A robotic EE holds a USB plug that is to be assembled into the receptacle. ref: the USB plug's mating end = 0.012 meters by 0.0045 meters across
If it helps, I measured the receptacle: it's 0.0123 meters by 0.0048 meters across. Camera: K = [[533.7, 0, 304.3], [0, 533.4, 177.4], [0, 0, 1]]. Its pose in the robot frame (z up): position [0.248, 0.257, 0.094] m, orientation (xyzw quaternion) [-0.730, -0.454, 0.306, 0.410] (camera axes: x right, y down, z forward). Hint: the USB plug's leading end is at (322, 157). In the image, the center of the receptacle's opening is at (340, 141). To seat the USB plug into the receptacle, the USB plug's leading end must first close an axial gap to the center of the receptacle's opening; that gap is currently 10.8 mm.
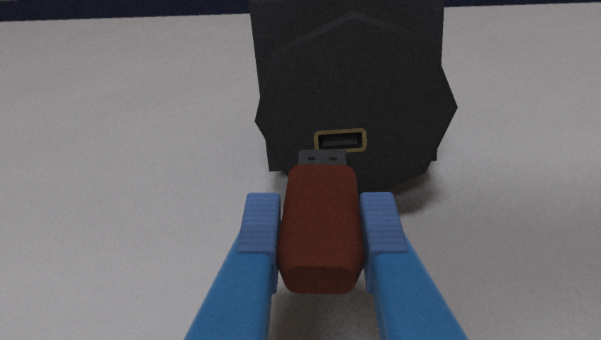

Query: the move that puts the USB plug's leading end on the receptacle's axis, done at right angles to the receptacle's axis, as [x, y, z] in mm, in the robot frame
[2.1, 4.8, -0.7]
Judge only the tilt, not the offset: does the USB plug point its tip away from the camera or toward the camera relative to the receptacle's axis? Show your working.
If it were straight, the USB plug would be seen about 26° from end-on
It's seen about 25° from end-on
Its tail end leans 26 - 25 = 1° toward the camera, so its tip points away from the camera
=> away
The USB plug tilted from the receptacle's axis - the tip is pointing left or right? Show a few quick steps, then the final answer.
Tip at (322, 157)
50 mm back along its center line: (319, 273)
If it were straight, that would be at (329, 280)
The difference has a component of 9.0 px left
At about 5.55 px/mm, that's 9.0 / 5.55 = 1.6 mm
Its tail end leans asin(1.6 / 50) = 2° that way, so its tip points right
=> right
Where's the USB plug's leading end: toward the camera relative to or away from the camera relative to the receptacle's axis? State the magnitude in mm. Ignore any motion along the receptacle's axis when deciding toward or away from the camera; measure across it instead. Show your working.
Tip at (322, 157), receptacle at (340, 141)
Gap along the axis ≈ 10.8 mm
Pushed straight in, it lands at (321, 140)
Its miss has a component of 2.8 px toward the camera
Scale that way ≈ 3.24 px/mm
Offset = 2.8 / 3.24 = 0.9 mm
=> toward, 0.9 mm
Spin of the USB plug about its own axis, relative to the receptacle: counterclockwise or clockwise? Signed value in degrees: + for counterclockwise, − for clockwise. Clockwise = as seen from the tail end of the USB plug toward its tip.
-4
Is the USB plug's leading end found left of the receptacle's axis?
yes
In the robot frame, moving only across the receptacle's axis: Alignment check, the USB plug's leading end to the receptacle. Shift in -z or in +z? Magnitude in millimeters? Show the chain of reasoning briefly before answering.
Move right ≈ 5.2 mm, along [0.40, 0.91, 0.03]
Move away from the camera ≈ 0.9 mm, along [0.01, 0.03, -1.00]
z: 5.2 × 0.03 + 0.9 × -1.0 = -0.7 mm
=> -z, 0.7 mm
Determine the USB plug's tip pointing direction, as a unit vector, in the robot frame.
[-0.90, 0.44, -0.03]
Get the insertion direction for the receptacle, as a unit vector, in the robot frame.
[-0.91, 0.40, 0.00]
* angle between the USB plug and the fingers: 3°
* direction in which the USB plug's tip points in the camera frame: [0.04, -0.45, 0.89]
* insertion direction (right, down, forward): [0.00, -0.48, 0.88]
